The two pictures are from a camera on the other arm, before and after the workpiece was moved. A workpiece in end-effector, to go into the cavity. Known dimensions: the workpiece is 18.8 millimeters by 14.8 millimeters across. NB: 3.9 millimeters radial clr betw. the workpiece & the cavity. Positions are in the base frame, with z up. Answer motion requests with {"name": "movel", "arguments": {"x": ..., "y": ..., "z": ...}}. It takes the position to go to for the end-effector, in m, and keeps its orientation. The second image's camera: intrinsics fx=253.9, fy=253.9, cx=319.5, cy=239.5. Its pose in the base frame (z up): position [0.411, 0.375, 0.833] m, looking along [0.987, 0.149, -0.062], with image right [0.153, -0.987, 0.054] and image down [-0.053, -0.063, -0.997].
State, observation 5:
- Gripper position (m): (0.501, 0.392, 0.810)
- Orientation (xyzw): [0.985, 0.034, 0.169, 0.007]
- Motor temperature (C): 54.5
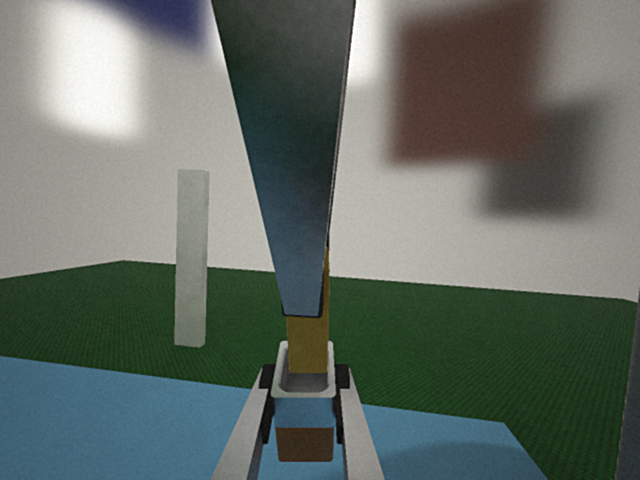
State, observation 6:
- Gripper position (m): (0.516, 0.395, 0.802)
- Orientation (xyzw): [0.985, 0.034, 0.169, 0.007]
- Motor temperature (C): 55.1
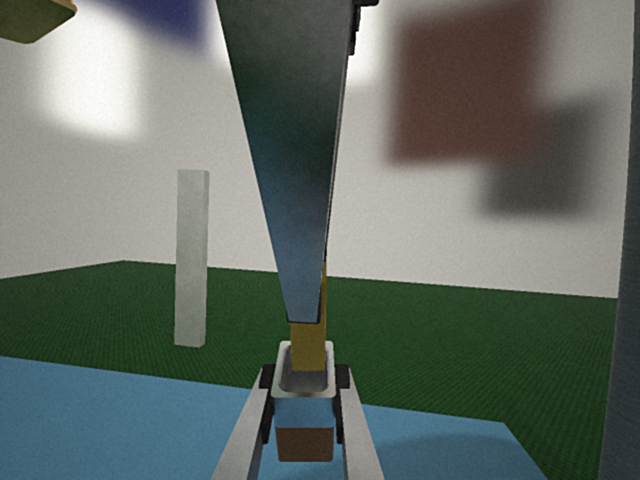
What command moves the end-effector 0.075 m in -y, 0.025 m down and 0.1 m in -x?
{"name": "movel", "arguments": {"x": 0.416, "y": 0.320, "z": 0.777}}
